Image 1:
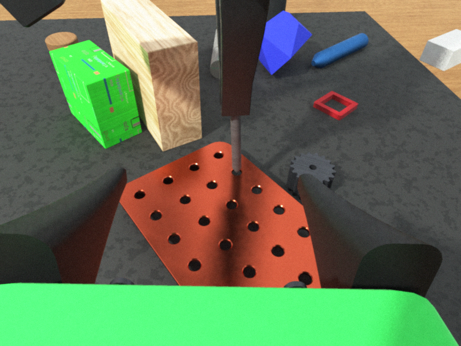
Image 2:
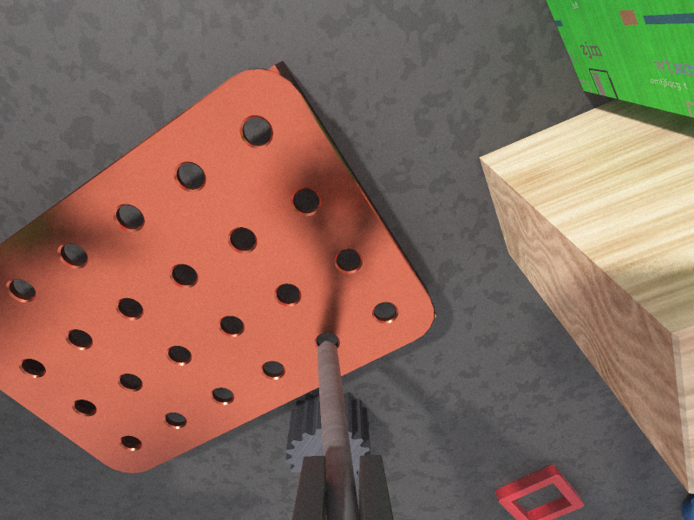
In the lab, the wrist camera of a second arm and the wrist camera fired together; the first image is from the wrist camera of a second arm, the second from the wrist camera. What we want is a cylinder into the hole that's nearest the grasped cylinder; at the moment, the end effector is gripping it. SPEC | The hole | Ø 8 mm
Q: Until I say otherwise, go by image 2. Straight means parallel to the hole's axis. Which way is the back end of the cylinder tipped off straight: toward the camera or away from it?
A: The back end is tipped toward the camera.
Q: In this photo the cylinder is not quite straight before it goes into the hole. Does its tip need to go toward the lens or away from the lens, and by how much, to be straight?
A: Toward the lens, 3°
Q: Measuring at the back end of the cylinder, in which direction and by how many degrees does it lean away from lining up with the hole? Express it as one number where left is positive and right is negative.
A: -5°
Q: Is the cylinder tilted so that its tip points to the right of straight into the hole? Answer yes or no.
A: no
